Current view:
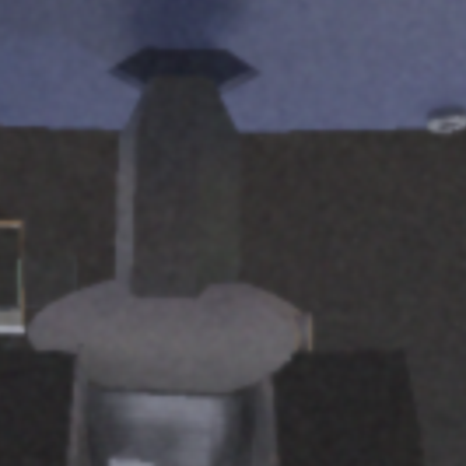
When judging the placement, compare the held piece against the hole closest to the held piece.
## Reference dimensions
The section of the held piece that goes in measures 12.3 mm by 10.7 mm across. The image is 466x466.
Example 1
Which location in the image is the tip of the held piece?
(180, 79)
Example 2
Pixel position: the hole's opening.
(184, 73)
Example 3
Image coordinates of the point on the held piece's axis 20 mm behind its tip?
(176, 277)
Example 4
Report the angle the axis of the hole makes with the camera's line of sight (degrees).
70
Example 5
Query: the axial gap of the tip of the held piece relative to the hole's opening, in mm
1
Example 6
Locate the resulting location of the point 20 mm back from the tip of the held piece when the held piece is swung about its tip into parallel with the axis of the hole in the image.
(178, 274)
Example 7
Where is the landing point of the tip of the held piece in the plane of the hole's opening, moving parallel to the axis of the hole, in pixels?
(180, 73)
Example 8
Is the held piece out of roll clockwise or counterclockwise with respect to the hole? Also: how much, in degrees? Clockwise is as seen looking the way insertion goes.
12° counterclockwise
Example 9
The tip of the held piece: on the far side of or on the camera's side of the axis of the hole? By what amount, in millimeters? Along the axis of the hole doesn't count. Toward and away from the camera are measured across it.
0 mm
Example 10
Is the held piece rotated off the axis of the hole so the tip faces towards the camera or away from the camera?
towards
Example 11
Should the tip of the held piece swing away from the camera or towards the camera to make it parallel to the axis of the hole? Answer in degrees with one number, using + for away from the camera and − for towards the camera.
11
